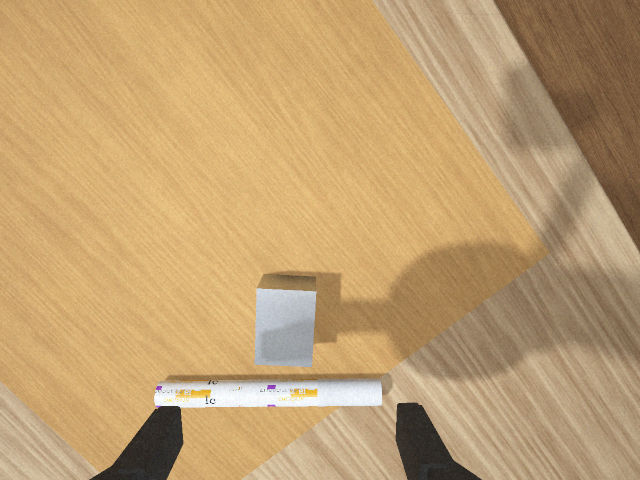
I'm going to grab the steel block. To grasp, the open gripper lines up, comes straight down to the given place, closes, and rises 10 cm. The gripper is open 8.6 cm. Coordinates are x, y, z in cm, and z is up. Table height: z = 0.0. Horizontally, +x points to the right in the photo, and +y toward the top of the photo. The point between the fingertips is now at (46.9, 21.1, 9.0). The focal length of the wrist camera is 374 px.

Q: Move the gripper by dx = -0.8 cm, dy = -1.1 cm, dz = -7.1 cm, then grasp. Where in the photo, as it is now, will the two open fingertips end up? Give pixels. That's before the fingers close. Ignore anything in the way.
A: (211, 361) and (355, 359)

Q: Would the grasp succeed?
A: Yes

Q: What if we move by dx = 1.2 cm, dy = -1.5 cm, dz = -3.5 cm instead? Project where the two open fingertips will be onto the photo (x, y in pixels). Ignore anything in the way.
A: (232, 404) and (403, 402)

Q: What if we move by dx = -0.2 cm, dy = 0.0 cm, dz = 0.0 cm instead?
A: (176, 425) and (390, 422)
